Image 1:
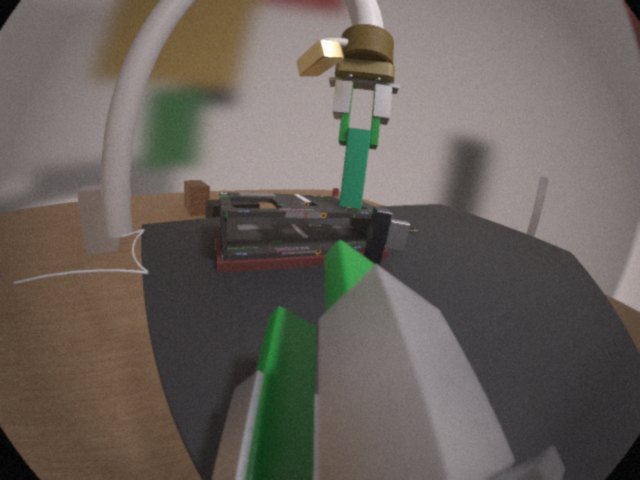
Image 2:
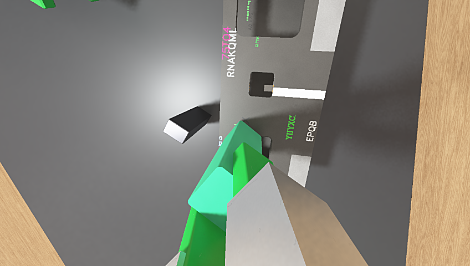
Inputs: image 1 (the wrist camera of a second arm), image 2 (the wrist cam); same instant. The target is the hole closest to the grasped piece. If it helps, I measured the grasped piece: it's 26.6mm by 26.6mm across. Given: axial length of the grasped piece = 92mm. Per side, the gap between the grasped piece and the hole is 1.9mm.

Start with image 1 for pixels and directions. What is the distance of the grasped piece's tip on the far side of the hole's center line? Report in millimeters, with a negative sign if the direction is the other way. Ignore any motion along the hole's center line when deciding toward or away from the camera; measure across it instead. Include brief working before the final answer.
Image 1: tip at (350, 205), hole at (352, 205)
Image 2: tip at (242, 138), hole at (254, 150)
Let g be the gap along the axis, d the offset away from image 1's camera, and s the offset to the right in image 1
s ≈ -2.9 mm
In image 1 it looks -0.2 mm out along the axis: 0.98 g + 0.19 d = -0.2
In image 2 it looks -12.8 mm across the axis (right is positive): 0.83 d - 0.56 s = -12.8
Solving: g = 3.2 mm, d = -17.4 mm
Answer: -17.4
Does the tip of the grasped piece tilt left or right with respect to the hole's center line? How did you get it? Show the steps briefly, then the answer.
Tip at (350, 205)
50 mm back along its center line: (355, 164)
If it were straight, that would be at (357, 165)
The difference has a component of 1.6 px left
At about 0.84 px/mm, that's 1.6 / 0.84 = 1.9 mm
Its tail end leans asin(1.9 / 50) = 2° that way, so its tip points right
Answer: Right
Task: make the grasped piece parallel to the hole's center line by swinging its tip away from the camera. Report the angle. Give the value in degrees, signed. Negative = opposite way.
0
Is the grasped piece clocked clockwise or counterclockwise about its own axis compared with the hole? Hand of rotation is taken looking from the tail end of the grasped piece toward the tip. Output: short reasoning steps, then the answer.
Across its tip, its midline runs from (339, 203) to (361, 206)
Matched to the hole, that would run from (341, 205) to (359, 205)
So it's rolled about 35° clockwise
Answer: Clockwise
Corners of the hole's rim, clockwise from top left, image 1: (337, 202), (355, 203), (368, 209), (349, 208)
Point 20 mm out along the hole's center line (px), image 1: (355, 190)
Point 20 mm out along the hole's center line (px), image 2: (253, 159)
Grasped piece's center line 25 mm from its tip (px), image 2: (239, 147)
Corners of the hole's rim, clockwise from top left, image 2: (240, 134), (271, 137), (268, 165), (238, 161)
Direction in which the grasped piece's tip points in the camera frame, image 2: [0.14, -0.27, 0.95]
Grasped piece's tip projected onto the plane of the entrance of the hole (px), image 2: (242, 137)
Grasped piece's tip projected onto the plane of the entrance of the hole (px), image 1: (349, 207)
